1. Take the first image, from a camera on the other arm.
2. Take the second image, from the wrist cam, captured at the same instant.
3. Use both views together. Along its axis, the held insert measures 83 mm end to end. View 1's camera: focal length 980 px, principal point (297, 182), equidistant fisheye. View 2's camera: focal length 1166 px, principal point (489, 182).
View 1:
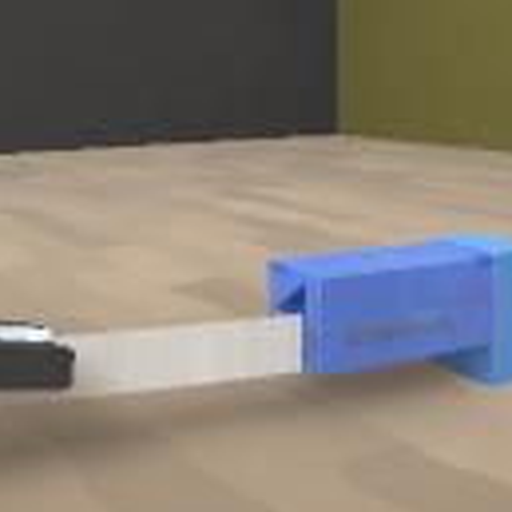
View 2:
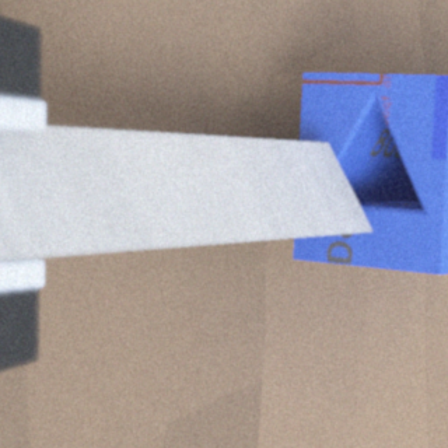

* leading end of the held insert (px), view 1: (292, 339)
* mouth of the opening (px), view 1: (293, 315)
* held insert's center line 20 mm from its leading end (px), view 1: (209, 348)
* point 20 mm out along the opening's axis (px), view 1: (212, 327)
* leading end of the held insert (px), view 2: (328, 201)
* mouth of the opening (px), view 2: (369, 170)
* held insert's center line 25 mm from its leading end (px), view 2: (203, 205)
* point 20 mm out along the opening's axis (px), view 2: (274, 166)
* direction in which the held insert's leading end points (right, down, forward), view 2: [0.40, 0.00, 0.92]
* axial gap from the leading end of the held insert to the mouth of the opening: 2.6 mm
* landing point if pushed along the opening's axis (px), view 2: (339, 201)
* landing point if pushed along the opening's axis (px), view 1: (302, 337)
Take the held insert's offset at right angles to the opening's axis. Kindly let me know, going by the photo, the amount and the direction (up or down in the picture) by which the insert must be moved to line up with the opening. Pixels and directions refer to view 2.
Up, 4.0 mm
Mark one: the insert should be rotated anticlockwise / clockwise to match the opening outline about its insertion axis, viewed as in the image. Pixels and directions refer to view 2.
clockwise
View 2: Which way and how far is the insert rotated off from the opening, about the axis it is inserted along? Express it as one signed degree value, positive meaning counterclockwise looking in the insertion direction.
+3°
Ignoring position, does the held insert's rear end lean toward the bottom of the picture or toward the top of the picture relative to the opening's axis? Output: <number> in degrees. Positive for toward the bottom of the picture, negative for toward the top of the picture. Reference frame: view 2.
1
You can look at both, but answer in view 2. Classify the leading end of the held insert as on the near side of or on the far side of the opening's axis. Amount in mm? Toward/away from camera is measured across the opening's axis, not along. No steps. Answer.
4.3 mm to the far side
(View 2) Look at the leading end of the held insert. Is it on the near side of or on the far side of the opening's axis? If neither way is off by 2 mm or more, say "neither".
far side
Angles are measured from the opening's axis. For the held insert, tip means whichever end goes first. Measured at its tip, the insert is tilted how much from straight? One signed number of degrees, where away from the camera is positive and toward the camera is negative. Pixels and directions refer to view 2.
+2°
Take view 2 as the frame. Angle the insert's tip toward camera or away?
toward
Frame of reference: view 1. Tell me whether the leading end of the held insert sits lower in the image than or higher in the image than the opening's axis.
lower
